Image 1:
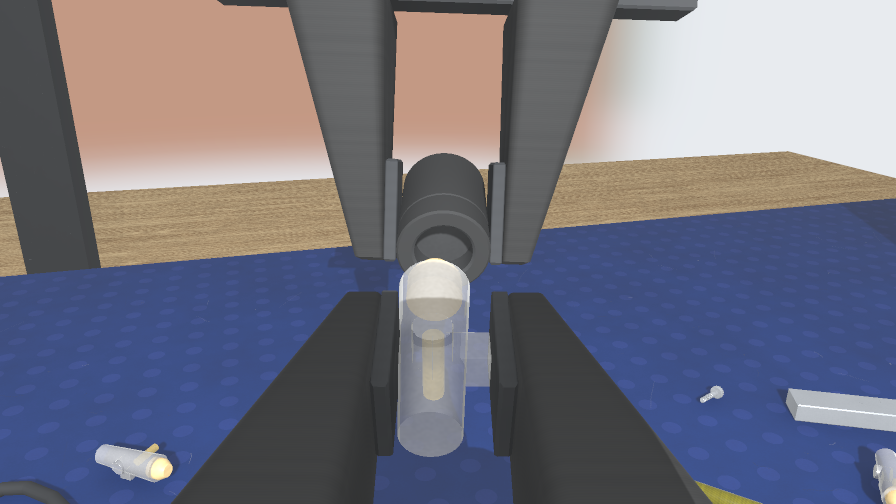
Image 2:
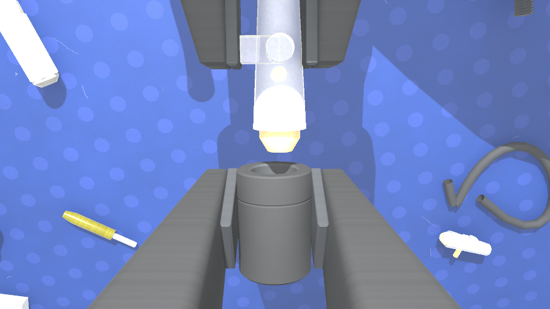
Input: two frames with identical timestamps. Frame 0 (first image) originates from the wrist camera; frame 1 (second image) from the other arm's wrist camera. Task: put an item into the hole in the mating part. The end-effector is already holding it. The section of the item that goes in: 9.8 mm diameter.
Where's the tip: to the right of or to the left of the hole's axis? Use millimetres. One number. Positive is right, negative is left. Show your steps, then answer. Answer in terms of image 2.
Tip at [279, 150], hole at [273, 168]
Gap along the axis ≈ 4.1 mm
Pushed straight in, it lands at [280, 166]
Its miss has a component of 6.2 px right
Scale that way ≈ 4.15 px/mm
Offset = 6.2 / 4.15 = 1.5 mm
Answer: 1.5
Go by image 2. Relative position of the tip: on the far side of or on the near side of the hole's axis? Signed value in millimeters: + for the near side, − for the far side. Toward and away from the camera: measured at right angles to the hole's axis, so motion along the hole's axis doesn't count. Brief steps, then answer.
Image 2: tip at [279, 150], hole at [273, 168]
Image 1: tip at [435, 271], hole at [443, 252]
Let g be the gap along the axis, d the offset away from image 2's camera, and s the offset to the right in image 2
s ≈ 1.5 mm
In image 2 it looks 4.3 mm out along the axis: 0.98 g + 0.21 d = 4.3
In image 1 it looks 3.5 mm out along the axis: 0.55 g + 0.84 d - 0.02 s = 3.5
Solving: g = 4.1 mm, d = 1.5 mm
Answer: -1.5
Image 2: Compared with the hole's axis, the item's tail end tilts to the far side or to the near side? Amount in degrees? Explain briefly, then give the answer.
Tip at [279, 150]
30 mm back along its center line: [278, 20]
If it were straight, that would be at [278, 20]
The difference has a component of 0.0 px to the near side
At about 0.66 px/mm, that's 0.0 / 0.66 = 0.0 mm
Its tail end leans asin(0.0 / 30) = 0° that way
Answer: 0 deg
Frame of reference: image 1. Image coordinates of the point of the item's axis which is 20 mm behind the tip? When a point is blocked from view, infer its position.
[433, 343]
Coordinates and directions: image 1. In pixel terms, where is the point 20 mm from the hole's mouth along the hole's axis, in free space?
[442, 320]
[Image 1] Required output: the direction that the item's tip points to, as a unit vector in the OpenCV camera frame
[0.00, -0.55, 0.84]
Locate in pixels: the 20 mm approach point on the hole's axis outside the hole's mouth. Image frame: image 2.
[272, 83]
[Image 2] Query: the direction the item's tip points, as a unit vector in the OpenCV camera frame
[0.01, 0.98, 0.18]
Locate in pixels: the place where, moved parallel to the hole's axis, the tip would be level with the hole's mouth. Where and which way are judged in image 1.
[435, 259]
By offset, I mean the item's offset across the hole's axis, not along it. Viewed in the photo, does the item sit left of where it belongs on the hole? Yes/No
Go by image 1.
Yes
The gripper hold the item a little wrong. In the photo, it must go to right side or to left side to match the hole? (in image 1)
Right side
